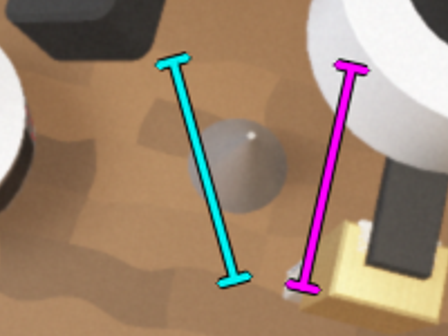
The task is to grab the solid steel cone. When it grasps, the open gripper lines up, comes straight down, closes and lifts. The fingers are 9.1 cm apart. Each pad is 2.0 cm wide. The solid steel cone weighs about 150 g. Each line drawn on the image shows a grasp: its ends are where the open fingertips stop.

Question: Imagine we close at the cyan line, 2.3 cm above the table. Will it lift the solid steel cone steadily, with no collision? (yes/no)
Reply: no
